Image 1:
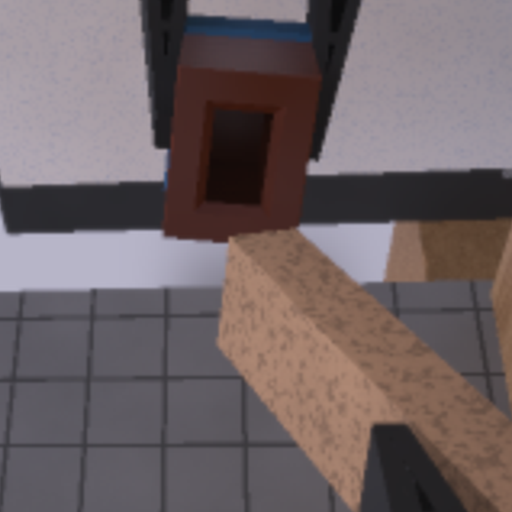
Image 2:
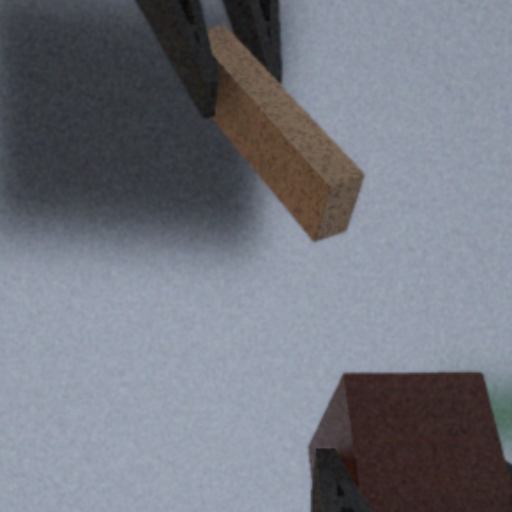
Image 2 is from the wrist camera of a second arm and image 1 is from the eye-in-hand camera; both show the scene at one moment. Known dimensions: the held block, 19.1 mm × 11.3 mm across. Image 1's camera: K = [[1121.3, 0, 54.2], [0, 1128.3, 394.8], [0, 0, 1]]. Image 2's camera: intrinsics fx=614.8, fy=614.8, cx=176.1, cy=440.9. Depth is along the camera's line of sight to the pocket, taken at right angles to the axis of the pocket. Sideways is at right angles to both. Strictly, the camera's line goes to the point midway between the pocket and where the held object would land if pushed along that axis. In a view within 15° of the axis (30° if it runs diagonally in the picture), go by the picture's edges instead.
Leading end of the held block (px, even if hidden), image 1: (254, 286)
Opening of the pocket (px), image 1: (238, 161)
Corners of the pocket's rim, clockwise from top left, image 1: (214, 111), (273, 115), (261, 209), (204, 204)
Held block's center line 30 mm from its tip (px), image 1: (348, 385)
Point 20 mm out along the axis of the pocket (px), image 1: (238, 191)
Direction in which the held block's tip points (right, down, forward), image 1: [-0.29, -0.53, 0.80]
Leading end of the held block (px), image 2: (339, 211)
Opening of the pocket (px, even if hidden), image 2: (384, 412)
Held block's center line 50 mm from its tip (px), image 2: (251, 110)
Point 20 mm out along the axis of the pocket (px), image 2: (372, 340)
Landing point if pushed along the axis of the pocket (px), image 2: (372, 415)
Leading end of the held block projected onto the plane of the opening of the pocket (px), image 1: (249, 168)
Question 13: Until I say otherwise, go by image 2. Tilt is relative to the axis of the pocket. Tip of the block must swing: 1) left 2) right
1
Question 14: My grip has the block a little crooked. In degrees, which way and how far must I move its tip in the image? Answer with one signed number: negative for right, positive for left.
25°
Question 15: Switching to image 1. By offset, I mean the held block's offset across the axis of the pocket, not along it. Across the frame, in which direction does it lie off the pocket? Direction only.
right
